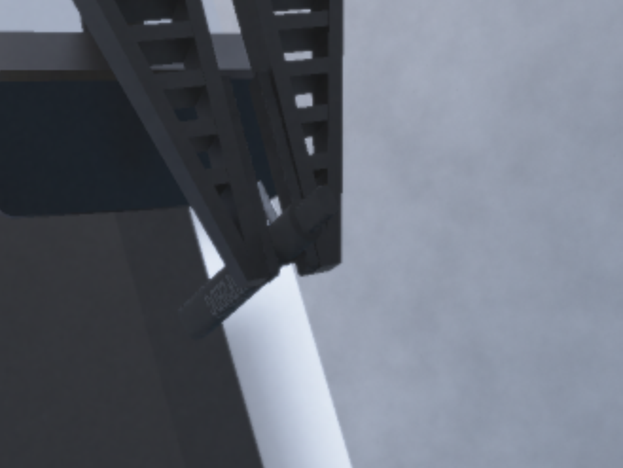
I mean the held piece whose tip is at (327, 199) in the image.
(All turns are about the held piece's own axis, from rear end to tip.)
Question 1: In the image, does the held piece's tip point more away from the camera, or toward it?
toward
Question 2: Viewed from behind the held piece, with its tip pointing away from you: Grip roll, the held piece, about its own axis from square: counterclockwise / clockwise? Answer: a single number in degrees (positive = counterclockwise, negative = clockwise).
-11.3
